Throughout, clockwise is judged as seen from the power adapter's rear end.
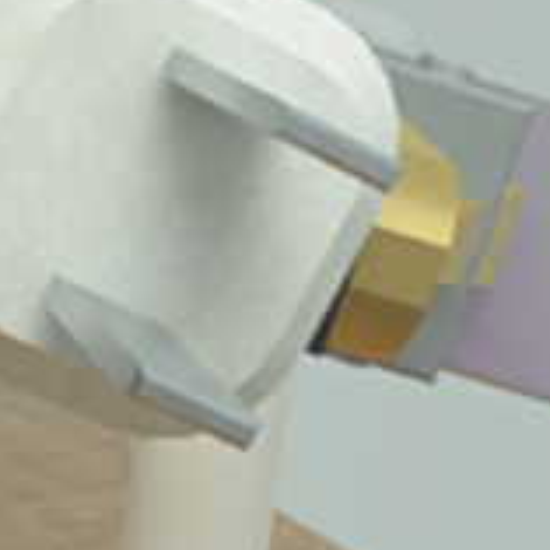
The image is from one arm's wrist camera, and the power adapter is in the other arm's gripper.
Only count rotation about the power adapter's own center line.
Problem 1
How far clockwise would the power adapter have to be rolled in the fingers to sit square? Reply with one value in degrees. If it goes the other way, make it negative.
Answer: 10
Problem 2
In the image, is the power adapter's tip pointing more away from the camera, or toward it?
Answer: Toward
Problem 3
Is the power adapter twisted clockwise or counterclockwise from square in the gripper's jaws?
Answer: Counterclockwise
